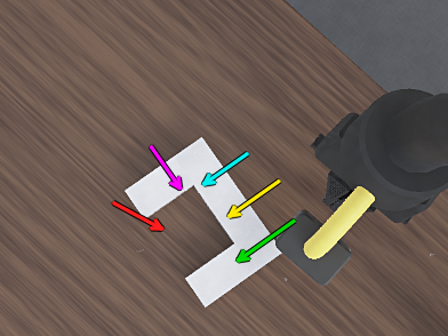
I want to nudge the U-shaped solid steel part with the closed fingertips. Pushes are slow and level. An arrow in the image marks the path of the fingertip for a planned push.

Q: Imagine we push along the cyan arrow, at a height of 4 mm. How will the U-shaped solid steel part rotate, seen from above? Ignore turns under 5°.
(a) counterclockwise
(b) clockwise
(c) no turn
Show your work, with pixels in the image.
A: The push goes from (247, 153) to (204, 183).
In the image, it goes mostly left.
The center of mass is at (210, 216).
The push's line passes above the center of mass.
Pushing left, above the center of mass, turns it counterclockwise.
Answer: a
